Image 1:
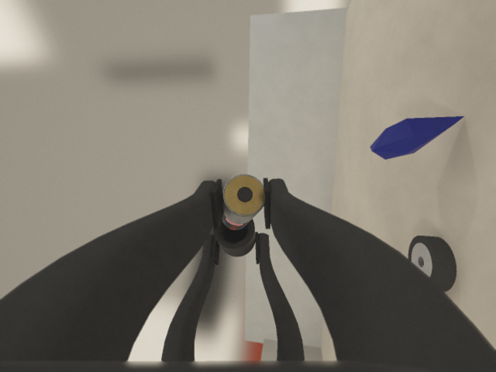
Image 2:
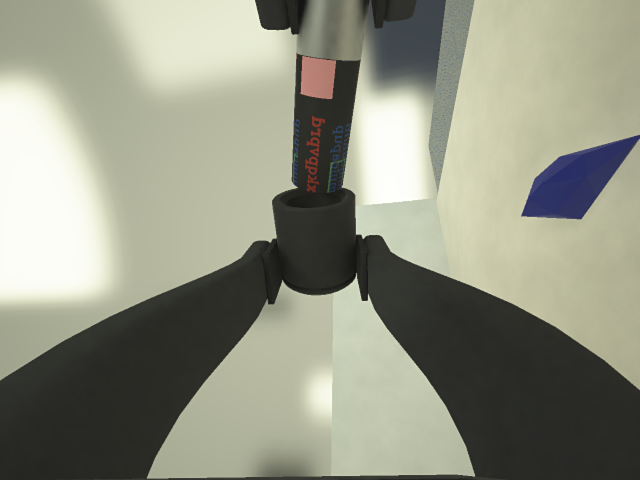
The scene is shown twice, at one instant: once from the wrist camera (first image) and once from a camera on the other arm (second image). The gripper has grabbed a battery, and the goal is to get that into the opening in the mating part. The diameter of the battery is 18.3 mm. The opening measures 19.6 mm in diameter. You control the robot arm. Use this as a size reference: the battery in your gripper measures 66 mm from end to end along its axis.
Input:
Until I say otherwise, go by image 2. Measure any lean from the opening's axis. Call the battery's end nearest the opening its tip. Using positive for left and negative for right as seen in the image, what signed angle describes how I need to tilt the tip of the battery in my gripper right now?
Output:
-8°
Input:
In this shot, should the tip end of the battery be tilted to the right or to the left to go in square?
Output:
It should be tilted to the right.
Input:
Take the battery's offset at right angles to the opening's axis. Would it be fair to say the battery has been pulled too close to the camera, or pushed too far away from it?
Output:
pushed
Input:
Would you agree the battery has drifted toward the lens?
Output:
No
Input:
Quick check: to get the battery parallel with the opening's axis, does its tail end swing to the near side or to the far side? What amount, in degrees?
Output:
11° to the far side
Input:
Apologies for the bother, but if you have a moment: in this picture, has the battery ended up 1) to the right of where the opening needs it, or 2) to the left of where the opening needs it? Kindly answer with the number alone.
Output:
1
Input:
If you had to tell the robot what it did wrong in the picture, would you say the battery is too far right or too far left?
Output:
I'd say it's too far right.
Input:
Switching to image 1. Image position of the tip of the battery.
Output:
x=235, y=216
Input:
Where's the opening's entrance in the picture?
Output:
x=233, y=227
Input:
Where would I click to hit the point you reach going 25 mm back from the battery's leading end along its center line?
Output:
x=238, y=210
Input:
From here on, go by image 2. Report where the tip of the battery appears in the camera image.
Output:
x=317, y=182
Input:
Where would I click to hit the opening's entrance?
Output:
x=313, y=196
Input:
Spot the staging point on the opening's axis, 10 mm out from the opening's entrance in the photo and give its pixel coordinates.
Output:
x=311, y=167
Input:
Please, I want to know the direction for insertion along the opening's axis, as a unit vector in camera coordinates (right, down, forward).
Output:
[0.06, 0.90, 0.42]
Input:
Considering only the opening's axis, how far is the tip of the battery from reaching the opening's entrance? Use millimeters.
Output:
3.2 mm
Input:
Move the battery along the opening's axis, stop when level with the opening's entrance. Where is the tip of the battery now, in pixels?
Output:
x=317, y=190
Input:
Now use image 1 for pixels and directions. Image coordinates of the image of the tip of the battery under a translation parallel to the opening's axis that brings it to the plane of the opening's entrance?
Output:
x=235, y=218
